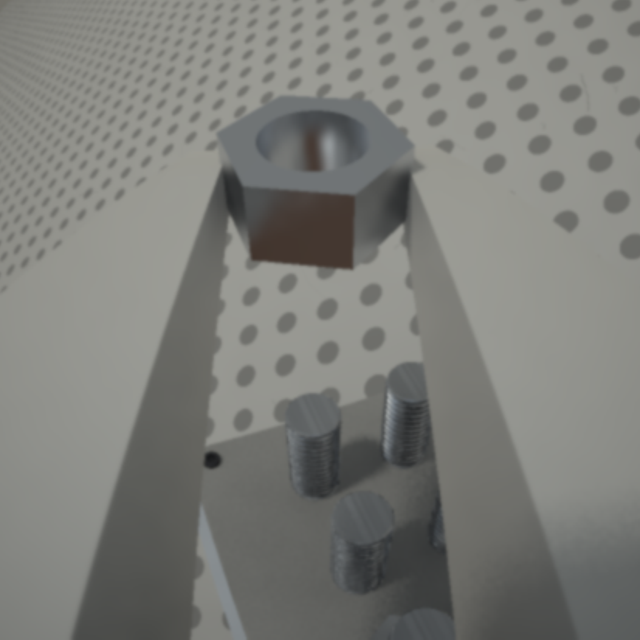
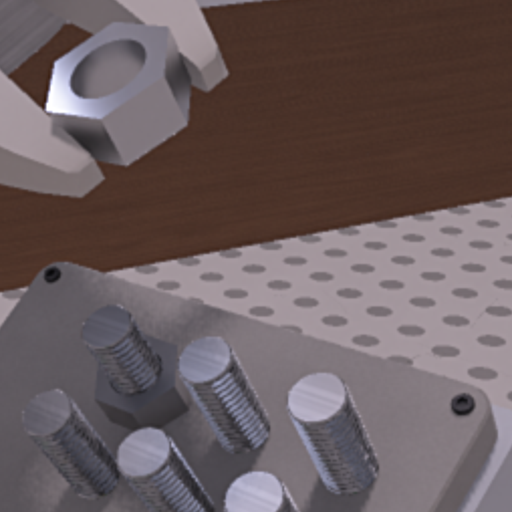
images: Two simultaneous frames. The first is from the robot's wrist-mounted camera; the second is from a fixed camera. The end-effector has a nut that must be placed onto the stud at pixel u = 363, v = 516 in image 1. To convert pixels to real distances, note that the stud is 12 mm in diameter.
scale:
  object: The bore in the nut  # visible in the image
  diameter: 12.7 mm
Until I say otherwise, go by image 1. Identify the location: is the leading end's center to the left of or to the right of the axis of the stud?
Left
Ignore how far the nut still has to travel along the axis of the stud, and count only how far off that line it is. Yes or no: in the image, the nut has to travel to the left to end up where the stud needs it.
No
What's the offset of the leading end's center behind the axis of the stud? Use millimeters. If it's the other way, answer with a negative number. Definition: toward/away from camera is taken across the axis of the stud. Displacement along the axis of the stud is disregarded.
6
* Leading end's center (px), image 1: (315, 212)
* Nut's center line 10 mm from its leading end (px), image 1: (313, 140)
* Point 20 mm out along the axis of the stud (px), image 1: (368, 460)
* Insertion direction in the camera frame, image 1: [0.02, 0.84, 0.54]
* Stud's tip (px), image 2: (204, 359)
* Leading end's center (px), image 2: (133, 117)
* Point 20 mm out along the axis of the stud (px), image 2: (170, 299)
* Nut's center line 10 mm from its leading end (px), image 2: (107, 69)
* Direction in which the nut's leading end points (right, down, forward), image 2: [0.43, 0.54, 0.73]
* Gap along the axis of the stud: 65 mm
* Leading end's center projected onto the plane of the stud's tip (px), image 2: (251, 350)
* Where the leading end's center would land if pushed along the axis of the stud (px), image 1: (320, 490)
